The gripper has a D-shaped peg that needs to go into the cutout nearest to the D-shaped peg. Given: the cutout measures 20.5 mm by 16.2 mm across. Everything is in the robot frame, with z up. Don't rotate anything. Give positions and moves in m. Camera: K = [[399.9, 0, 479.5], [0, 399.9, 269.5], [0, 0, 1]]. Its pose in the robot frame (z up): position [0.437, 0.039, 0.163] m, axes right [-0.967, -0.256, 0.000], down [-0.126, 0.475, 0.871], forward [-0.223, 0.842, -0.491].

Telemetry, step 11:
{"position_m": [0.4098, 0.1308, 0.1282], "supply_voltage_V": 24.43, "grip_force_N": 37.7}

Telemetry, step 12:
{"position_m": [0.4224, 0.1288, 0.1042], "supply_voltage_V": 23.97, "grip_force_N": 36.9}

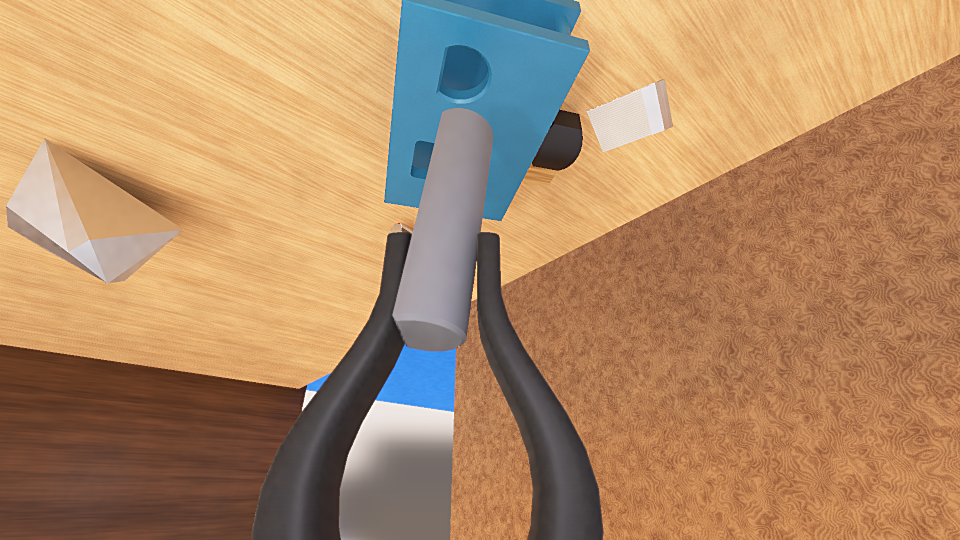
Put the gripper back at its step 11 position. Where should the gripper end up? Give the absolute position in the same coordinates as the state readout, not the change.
[0.4098, 0.1308, 0.1282]
